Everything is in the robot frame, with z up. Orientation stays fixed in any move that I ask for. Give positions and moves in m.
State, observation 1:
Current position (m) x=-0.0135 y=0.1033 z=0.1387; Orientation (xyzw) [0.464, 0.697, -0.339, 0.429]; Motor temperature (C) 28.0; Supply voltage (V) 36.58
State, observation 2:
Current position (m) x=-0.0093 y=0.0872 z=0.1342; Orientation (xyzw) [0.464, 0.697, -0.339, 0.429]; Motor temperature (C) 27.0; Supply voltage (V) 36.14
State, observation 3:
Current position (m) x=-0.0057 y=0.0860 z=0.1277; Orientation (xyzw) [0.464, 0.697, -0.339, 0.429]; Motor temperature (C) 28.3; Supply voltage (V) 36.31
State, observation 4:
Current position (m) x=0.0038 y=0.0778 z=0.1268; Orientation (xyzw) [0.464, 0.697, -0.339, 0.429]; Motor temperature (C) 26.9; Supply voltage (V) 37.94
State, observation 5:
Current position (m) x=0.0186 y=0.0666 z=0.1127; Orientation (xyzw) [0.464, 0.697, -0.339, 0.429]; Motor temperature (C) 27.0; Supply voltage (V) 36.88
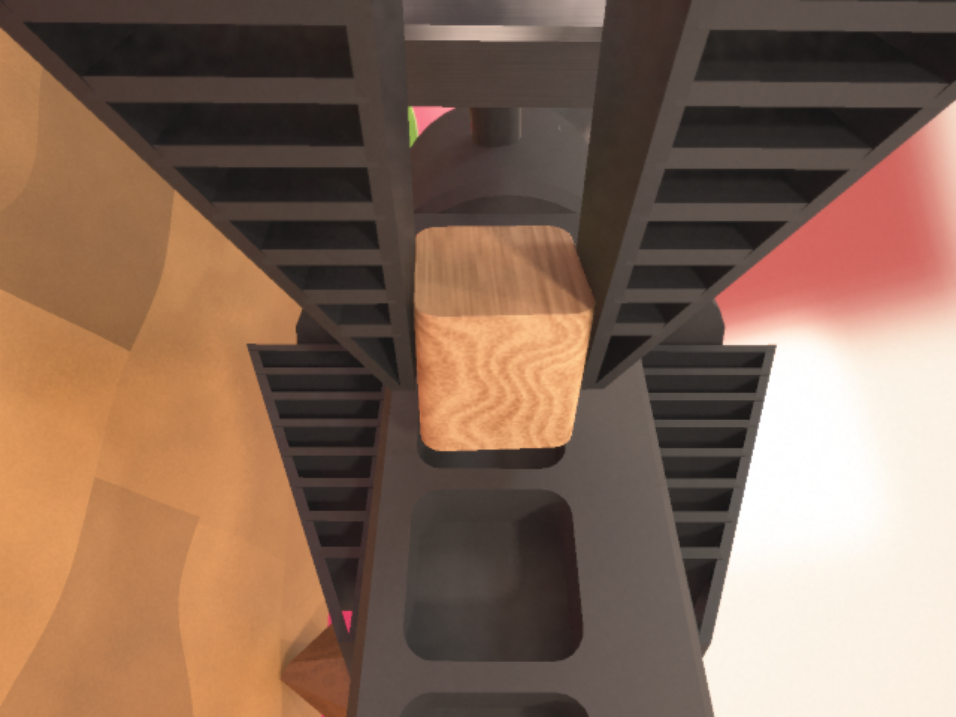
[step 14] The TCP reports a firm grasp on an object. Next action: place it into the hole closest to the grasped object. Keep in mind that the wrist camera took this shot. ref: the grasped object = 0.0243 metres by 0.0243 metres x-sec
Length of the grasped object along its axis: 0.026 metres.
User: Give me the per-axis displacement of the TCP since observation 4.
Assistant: x=0.0148 y=-0.0112 z=-0.0141
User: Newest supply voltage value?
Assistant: 36.88 V
